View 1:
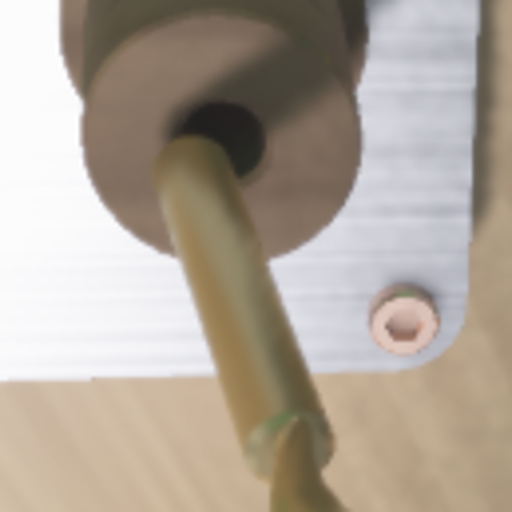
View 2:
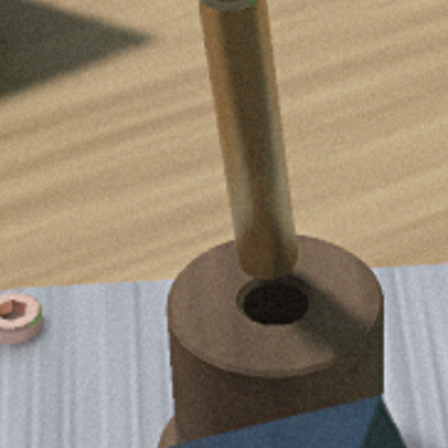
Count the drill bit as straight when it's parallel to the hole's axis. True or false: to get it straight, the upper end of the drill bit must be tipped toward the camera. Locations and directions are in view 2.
False

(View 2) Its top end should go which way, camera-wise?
Away from the camera.

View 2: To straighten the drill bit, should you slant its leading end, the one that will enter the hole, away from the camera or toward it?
toward

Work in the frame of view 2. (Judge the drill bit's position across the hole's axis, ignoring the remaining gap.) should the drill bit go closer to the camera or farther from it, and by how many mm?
closer to the camera, 2 mm

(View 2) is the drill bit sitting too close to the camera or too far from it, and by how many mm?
too far from the camera, 2 mm

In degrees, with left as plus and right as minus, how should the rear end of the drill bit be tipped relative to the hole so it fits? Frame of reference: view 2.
-3.9°

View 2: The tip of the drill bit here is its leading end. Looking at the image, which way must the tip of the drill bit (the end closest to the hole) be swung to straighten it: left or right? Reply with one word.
left

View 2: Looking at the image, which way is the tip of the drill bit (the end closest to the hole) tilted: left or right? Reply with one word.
right
